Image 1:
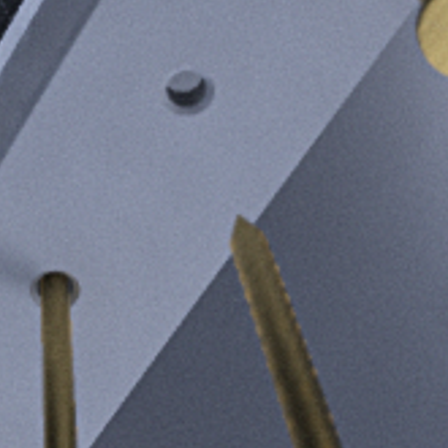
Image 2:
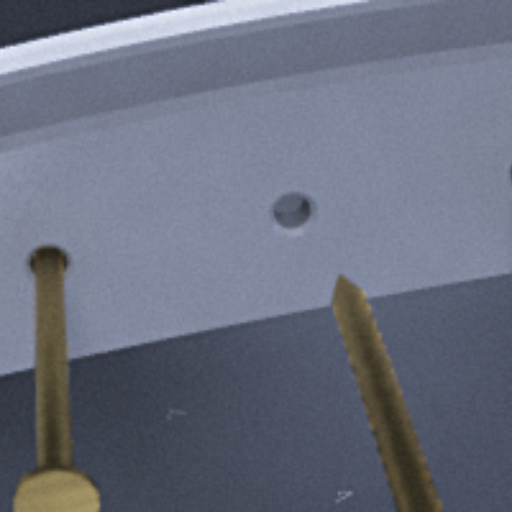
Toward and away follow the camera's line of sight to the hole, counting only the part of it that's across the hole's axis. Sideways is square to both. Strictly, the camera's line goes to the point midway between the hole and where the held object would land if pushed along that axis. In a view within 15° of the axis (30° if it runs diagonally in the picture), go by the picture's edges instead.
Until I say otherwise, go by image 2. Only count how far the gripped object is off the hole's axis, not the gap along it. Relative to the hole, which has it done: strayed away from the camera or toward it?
toward
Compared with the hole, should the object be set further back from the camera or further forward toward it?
Further back
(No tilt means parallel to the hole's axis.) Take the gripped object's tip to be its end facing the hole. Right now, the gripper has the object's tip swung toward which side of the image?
Right
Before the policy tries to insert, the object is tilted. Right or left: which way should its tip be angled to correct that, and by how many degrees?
Left, 2 degrees
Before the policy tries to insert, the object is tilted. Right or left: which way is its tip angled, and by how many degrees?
Right, 2 degrees
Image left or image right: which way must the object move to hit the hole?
Image left
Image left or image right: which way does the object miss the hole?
Image right
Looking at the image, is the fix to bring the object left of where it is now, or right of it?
The fix is to bring it left.
